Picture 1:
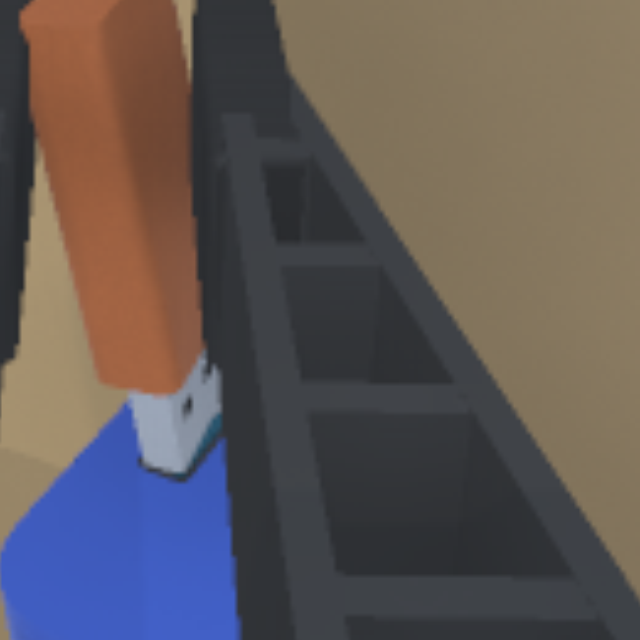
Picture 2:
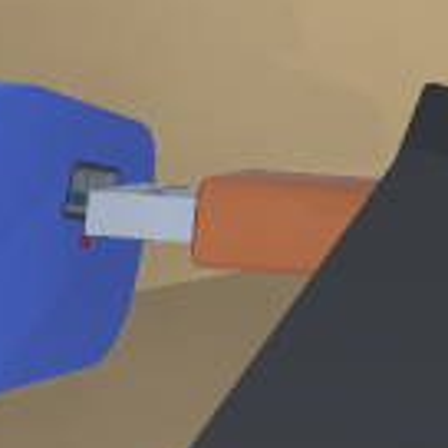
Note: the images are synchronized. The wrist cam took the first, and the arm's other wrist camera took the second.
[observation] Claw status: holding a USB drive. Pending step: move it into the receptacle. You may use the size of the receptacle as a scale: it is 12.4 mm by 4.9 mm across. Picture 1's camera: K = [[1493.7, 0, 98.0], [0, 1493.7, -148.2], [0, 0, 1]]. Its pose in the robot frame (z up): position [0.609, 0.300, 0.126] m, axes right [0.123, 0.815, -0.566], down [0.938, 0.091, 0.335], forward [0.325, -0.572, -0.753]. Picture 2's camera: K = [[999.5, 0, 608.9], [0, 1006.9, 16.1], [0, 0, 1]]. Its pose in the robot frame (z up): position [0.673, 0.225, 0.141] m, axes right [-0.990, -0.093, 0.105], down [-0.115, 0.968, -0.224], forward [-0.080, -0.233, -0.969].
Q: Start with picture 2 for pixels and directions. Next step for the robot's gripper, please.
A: Swing the USB drive's rear end 5.1 degrees further from the camera, pivoting on its tip. Twist it 8.3 degrees clockwise, as seen from its rear end. Shift the USB drive 1.4 mm toward the top of the picture and 2.9 mm further from the camera. Then slide it straight in.
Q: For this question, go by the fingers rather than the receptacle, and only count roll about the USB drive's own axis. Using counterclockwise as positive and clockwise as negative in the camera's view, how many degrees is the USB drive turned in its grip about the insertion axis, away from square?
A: -25.1°
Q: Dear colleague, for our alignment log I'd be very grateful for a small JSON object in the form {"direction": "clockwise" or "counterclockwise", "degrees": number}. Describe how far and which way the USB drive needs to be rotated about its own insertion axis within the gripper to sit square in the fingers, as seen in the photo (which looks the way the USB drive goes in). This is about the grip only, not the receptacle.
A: {"direction": "counterclockwise", "degrees": 25.1}
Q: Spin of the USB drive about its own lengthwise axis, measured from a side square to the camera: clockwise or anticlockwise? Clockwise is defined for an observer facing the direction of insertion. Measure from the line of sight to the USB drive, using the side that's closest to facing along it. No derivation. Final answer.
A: anticlockwise
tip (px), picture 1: [187, 427]
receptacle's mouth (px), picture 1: [193, 433]
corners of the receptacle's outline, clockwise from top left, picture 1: [203, 390], [242, 404], [182, 478], [142, 463]
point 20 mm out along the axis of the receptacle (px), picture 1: [173, 273]
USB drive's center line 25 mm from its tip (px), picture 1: [143, 231]
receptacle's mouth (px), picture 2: [93, 192]
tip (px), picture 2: [113, 207]
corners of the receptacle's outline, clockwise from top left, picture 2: [75, 165], [118, 174], [109, 216], [65, 212]
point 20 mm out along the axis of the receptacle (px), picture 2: [273, 209]
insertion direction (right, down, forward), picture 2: [-0.99, -0.12, -0.08]
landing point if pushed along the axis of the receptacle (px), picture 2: [79, 203]
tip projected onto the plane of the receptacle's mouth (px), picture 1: [190, 454]
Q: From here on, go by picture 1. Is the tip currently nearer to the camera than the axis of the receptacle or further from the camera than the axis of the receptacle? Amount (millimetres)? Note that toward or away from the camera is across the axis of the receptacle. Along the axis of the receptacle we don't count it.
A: nearer, 3.2 mm
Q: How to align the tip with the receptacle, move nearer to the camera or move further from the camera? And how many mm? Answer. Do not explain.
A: further, 3.2 mm
